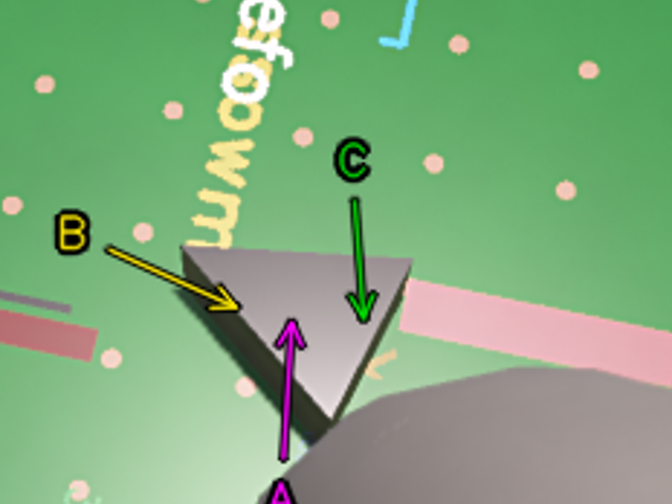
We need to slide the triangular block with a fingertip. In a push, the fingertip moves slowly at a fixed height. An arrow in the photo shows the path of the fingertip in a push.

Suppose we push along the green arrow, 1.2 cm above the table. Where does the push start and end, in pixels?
From [354, 200] to [363, 318]

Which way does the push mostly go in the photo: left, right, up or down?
down

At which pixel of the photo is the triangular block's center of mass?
[305, 326]

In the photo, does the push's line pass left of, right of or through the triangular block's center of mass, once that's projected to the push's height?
Right of it

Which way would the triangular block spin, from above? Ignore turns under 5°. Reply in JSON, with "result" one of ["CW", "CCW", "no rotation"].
{"result": "CW"}
